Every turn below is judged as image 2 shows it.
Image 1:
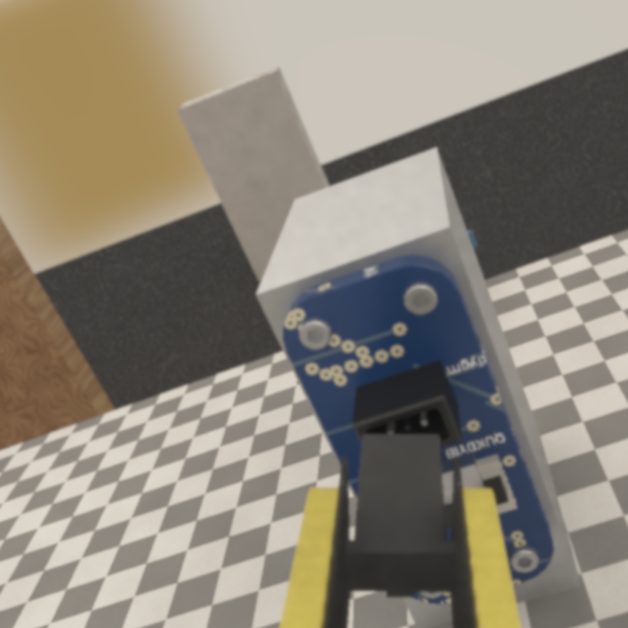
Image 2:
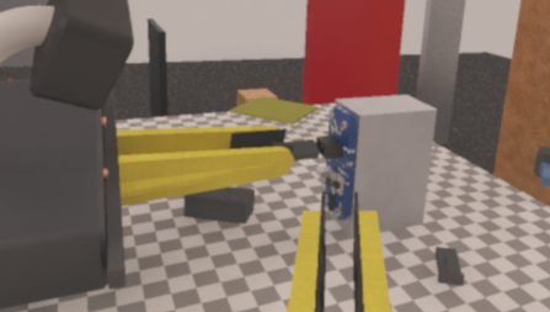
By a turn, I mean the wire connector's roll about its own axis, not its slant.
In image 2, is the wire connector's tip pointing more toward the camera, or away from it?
away
